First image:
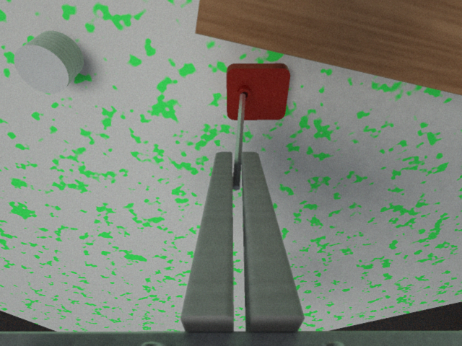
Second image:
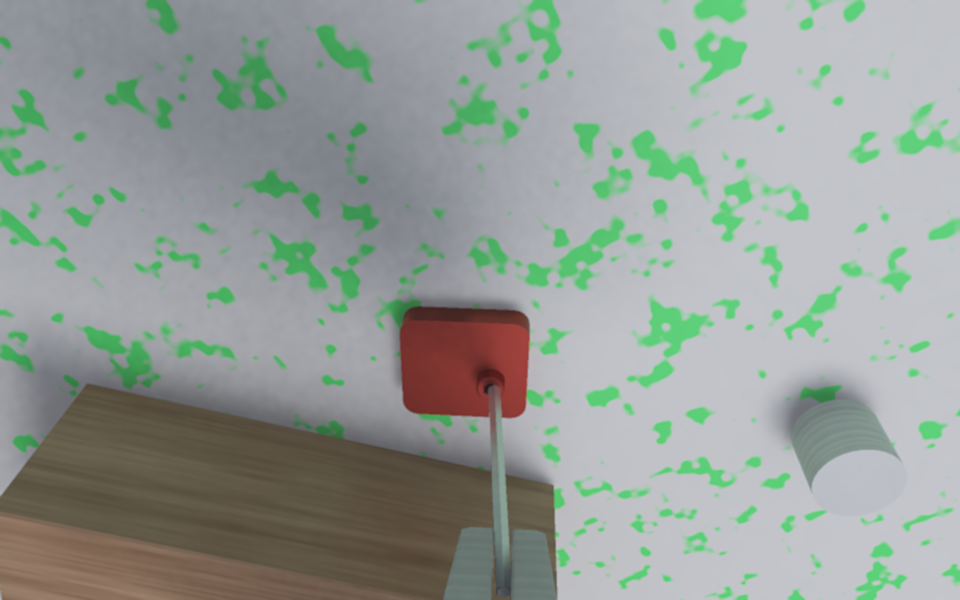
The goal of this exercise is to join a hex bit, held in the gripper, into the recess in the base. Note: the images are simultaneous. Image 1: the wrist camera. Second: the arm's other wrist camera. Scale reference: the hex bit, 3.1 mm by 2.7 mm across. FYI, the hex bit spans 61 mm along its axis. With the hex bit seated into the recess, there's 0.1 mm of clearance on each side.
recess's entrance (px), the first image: (244, 95)
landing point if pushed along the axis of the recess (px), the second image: (494, 389)
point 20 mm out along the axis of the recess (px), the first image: (246, 116)
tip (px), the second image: (494, 389)
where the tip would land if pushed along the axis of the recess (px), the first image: (242, 95)
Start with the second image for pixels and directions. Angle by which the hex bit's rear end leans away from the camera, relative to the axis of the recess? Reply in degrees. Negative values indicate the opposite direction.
-3
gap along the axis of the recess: 0.3 mm
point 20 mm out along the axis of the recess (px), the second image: (486, 445)
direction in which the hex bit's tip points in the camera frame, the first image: [0.07, -0.71, 0.70]
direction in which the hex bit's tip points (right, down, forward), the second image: [-0.01, -0.48, 0.88]
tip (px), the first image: (242, 95)
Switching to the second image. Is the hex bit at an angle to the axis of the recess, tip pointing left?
yes
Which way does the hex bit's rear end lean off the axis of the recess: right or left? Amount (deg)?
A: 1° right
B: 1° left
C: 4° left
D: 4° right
D
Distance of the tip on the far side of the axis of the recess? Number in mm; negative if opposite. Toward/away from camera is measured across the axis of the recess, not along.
-0.3
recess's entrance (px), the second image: (490, 389)
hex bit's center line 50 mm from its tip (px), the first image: (237, 165)
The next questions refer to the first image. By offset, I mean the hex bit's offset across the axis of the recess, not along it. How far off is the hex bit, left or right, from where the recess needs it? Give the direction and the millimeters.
1.0 mm left
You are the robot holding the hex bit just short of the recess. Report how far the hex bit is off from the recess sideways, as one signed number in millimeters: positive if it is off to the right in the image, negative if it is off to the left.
-1.0 mm
